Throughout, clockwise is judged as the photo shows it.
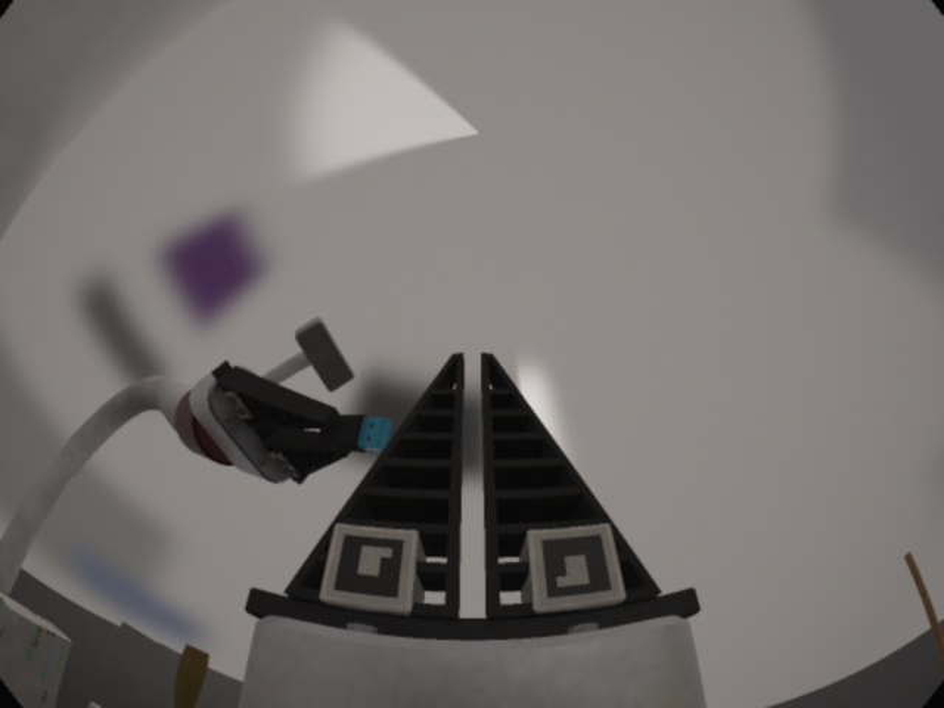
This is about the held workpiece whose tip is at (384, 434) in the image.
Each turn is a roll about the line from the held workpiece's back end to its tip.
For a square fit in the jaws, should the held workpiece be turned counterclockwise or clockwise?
clockwise
